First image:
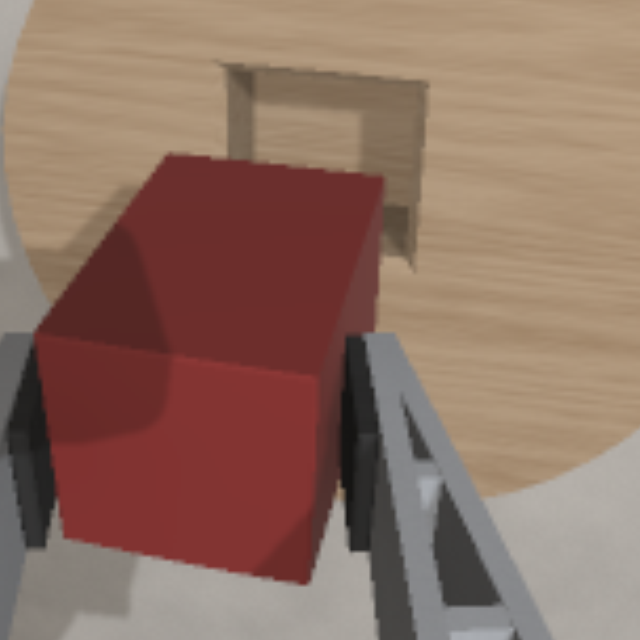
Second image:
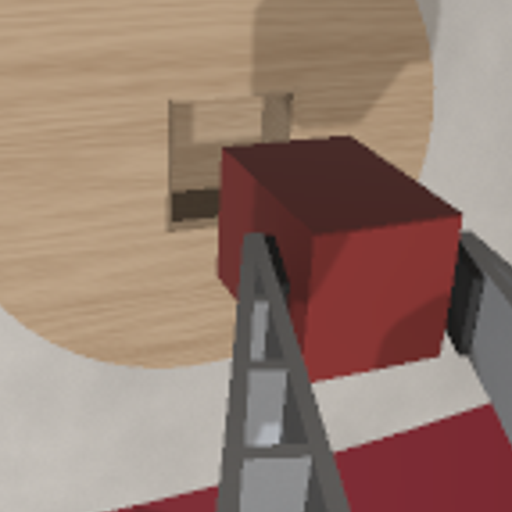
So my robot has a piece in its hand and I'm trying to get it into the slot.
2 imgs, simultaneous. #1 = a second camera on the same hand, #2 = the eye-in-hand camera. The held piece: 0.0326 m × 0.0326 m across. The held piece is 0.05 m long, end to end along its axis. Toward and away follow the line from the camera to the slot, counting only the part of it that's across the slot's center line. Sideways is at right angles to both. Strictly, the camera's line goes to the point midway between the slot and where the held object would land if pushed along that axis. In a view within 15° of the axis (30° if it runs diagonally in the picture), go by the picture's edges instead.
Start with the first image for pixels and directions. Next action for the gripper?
It's lined up and straight, so slide it straight in.
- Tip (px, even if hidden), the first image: (274, 258)
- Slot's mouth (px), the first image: (315, 170)
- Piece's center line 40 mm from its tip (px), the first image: (199, 419)
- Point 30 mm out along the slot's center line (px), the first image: (277, 253)
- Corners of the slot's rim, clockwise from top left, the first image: (222, 73), (416, 91), (404, 263), (225, 241)
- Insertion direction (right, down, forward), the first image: [0.25, -0.47, 0.84]
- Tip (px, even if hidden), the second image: (282, 205)
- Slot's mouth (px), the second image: (235, 160)
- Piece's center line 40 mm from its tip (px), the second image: (360, 279)
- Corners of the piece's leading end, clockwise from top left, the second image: (222, 147), (346, 136), (336, 256), (217, 272)
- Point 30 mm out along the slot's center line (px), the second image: (279, 202)
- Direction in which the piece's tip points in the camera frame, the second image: [-0.25, -0.32, 0.91]
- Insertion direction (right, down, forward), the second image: [-0.25, -0.32, 0.91]
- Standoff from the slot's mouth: 0.0316 m
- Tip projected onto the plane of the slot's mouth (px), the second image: (235, 160)
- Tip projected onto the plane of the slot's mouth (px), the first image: (315, 170)
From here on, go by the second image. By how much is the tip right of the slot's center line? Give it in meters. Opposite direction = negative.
0.0001
